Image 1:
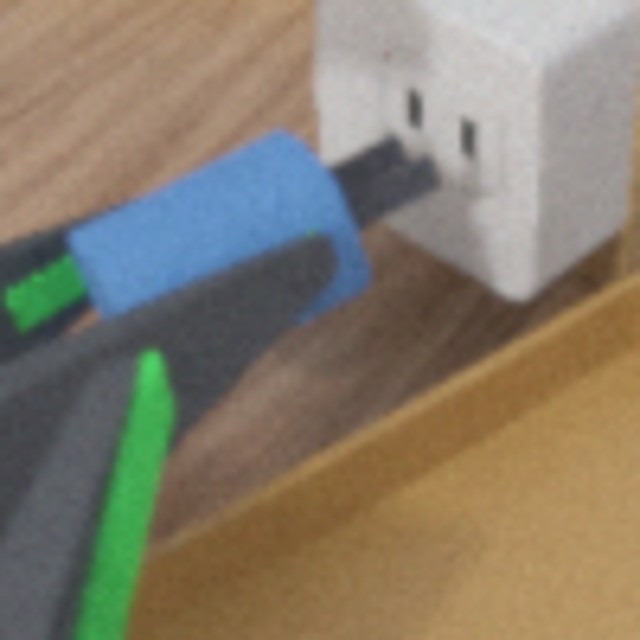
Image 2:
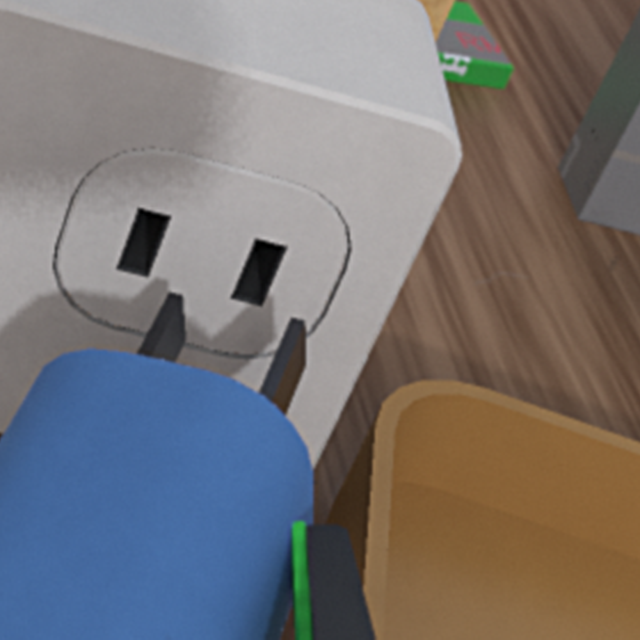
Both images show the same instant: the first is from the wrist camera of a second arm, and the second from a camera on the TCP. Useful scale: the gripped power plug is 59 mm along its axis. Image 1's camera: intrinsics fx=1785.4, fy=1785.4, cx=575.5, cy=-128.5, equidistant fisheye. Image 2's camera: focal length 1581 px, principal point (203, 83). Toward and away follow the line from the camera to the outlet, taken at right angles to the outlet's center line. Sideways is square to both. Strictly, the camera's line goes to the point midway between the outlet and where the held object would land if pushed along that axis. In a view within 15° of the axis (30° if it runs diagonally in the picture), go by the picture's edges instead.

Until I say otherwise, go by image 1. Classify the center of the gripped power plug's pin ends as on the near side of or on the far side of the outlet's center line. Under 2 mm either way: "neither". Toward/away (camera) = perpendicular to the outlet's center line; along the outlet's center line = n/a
near side
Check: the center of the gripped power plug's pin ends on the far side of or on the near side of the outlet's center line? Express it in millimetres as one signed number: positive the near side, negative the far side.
3
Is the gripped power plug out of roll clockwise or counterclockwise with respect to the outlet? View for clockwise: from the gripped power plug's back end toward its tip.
counterclockwise
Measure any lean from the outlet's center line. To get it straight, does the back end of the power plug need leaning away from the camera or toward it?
Toward the camera
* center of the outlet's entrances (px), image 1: (440, 123)
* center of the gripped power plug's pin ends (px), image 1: (420, 157)
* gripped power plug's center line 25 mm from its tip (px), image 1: (292, 224)
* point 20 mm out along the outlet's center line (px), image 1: (361, 175)
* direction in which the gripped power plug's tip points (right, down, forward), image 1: [0.81, -0.39, 0.43]
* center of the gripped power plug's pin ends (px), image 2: (238, 326)
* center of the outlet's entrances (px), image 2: (201, 258)
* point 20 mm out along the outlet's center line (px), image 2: (200, 386)
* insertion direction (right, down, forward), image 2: [0.00, -0.51, 0.86]
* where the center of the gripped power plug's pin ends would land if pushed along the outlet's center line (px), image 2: (237, 267)
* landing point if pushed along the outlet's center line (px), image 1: (457, 132)
